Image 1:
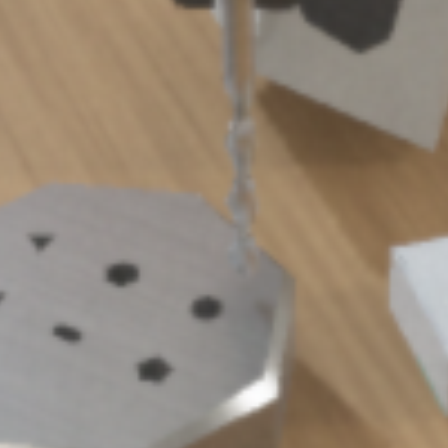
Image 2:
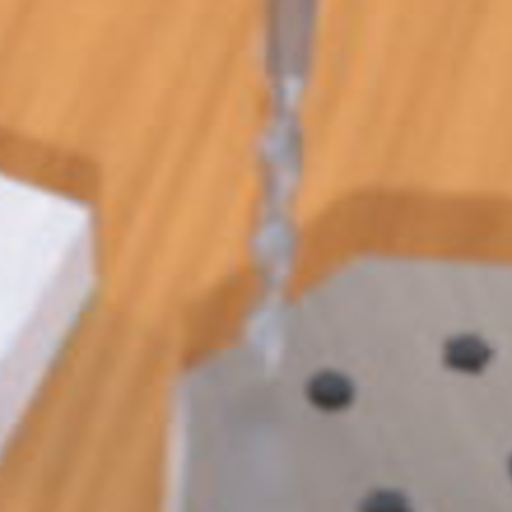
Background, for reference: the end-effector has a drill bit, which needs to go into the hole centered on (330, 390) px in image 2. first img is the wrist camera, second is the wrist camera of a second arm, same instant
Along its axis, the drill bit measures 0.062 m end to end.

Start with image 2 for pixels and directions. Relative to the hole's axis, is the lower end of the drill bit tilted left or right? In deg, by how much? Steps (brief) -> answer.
Lower end at (261, 361)
30 mm back along its center line: (281, 102)
If it were straight, that would be at (270, 111)
The difference has a component of 10.0 px right
At about 12.9 px/mm, that's 10.0 / 12.9 = 0.8 mm
Its tail end leans asin(0.8 / 30) = 2° that way, so its lower end points left
Answer: Left, 2°
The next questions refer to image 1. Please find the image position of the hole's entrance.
(206, 308)
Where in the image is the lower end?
(243, 269)
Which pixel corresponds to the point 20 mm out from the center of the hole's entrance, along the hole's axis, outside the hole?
(202, 195)
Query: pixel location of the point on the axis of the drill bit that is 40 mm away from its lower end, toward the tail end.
(238, 32)
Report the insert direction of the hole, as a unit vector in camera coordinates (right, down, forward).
[0.01, 0.71, 0.70]
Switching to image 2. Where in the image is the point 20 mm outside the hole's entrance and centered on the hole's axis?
(342, 236)
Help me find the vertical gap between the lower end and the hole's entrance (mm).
3.5 mm
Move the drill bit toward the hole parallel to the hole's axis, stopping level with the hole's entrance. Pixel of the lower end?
(260, 387)
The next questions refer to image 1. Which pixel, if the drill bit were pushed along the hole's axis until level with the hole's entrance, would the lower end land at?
(243, 288)
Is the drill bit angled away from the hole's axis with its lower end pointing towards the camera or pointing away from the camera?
Away
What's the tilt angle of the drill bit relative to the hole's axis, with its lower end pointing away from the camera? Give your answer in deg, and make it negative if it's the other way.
2
